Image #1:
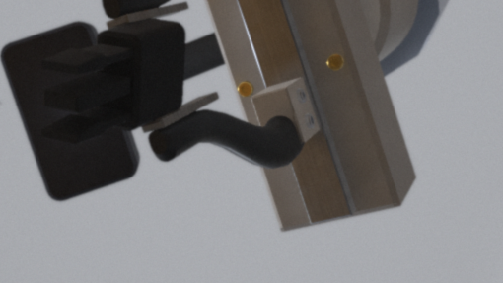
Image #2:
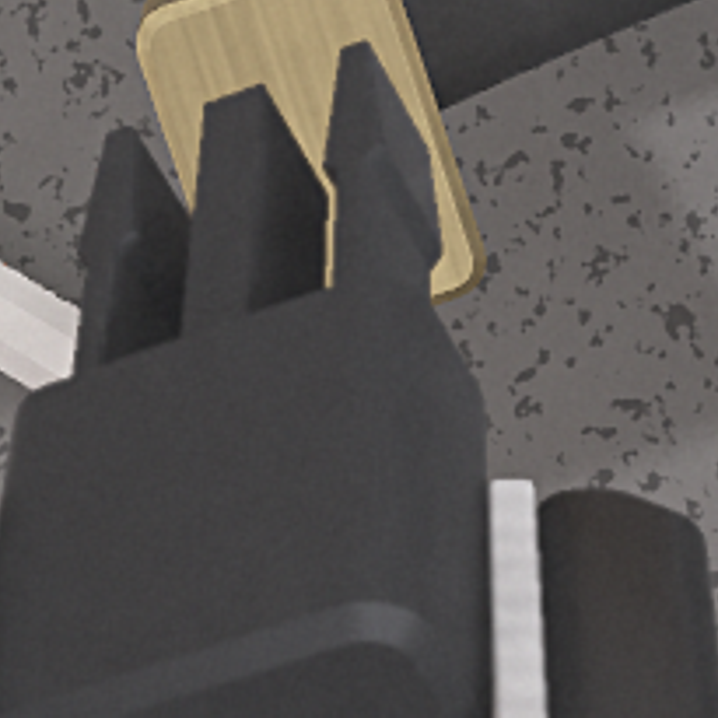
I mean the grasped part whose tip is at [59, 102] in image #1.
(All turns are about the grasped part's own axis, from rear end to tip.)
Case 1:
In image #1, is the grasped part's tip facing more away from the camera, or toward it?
Toward
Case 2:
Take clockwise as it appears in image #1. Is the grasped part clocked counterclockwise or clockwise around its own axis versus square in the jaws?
Clockwise
